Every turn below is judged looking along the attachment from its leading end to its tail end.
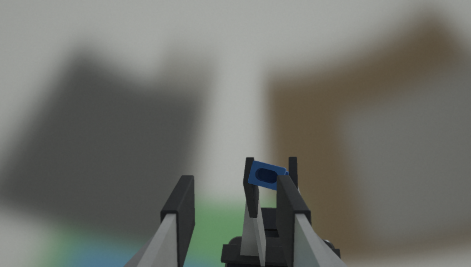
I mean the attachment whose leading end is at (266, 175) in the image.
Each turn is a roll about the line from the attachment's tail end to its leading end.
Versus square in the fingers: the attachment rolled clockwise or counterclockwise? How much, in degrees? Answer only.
14° clockwise
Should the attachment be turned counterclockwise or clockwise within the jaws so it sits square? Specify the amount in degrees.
14° counterclockwise
